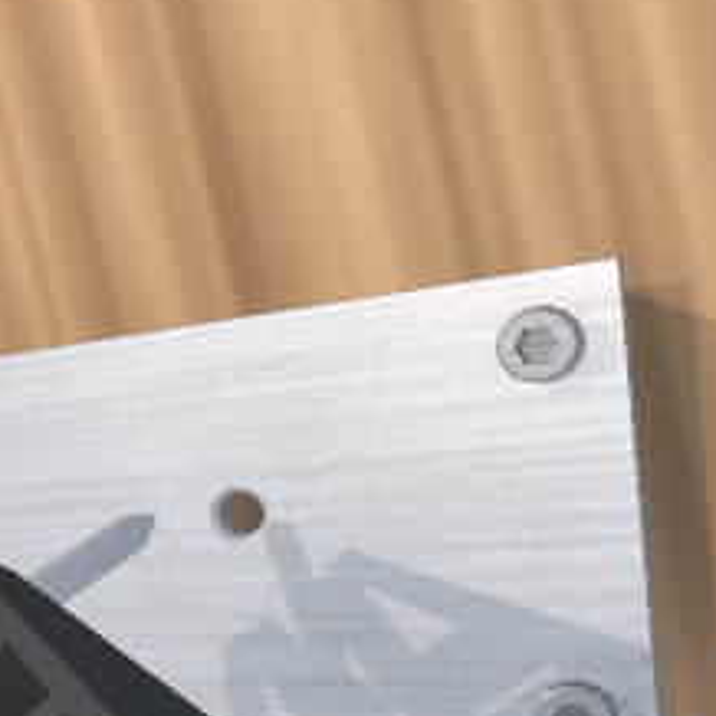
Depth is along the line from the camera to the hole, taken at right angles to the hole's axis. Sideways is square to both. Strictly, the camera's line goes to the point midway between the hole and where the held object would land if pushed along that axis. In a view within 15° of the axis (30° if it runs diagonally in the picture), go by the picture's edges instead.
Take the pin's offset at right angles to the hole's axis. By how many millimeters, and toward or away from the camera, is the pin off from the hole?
2.4 mm toward the camera.
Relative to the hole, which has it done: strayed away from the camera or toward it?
toward
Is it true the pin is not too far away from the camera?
Yes
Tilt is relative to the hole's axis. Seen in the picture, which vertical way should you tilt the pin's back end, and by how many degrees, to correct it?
Up, 3°
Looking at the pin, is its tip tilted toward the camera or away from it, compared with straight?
toward
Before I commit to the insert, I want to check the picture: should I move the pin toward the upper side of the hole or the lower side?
Move it toward the lower side in the picture.
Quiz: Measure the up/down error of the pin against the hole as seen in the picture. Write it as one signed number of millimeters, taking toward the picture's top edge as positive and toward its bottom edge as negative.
+3.2 mm
